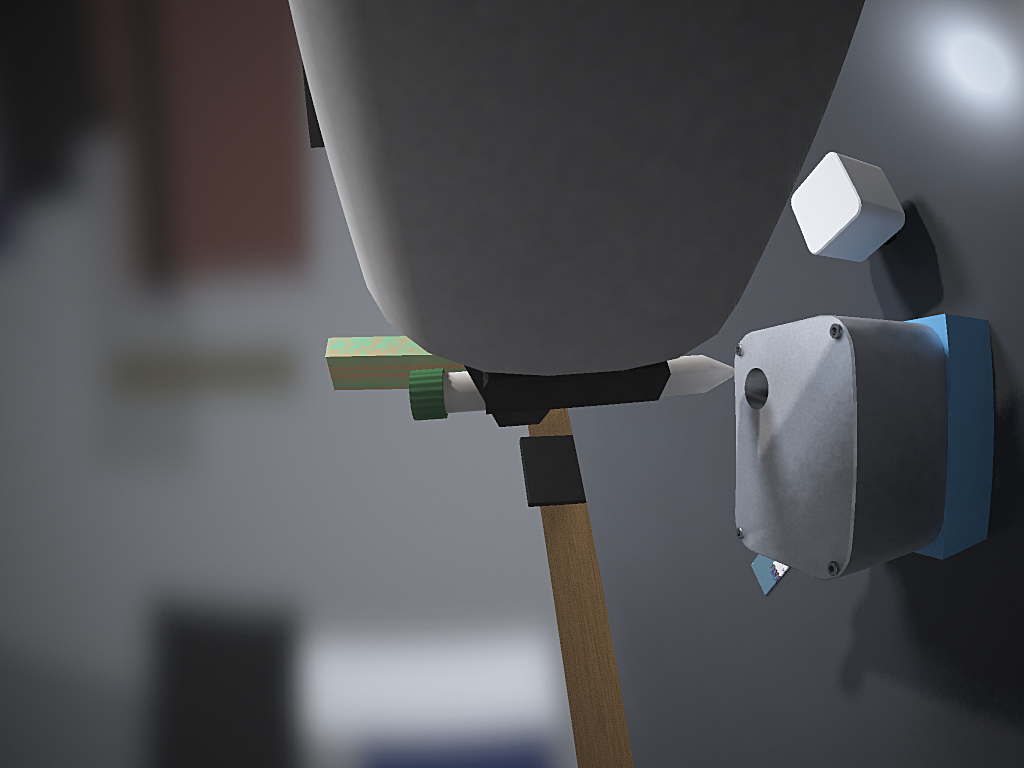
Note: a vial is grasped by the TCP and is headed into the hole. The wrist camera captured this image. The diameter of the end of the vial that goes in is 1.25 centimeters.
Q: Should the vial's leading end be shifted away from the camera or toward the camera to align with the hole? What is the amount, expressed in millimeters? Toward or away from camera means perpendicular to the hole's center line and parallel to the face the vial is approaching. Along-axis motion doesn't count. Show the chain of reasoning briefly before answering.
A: Leading end at (732, 371), hole at (756, 388)
Gap along the axis ≈ 7.5 mm
Pushed straight in, it lands at (749, 371)
Its miss has a component of 6.0 px away from the camera
Scale that way ≈ 1.66 px/mm
Offset = 6.0 / 1.66 = 3.6 mm
Final answer: toward, 3.6 mm
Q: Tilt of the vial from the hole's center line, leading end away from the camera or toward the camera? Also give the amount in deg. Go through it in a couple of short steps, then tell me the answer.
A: If it were straight, the vial would be seen about 56° from end-on
It's seen about 62° from end-on
Its back end leans 62 - 56 = 6° away from the camera, so its leading end points toward the camera
Final answer: toward, 6°
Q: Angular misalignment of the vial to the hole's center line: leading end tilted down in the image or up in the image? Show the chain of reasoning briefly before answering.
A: Leading end at (732, 371)
50 mm back along its center line: (590, 382)
If it were straight, that would be at (594, 373)
The difference has a component of 9.0 px down in the image
At about 3.24 px/mm, that's 9.0 / 3.24 = 2.8 mm
Its back end leans asin(2.8 / 50) = 3° that way, so its leading end points up in the image
Final answer: up
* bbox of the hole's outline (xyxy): [744, 367, 768, 409]
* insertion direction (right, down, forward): [0.99, -0.02, 0.15]
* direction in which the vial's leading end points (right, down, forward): [1.00, -0.07, 0.05]
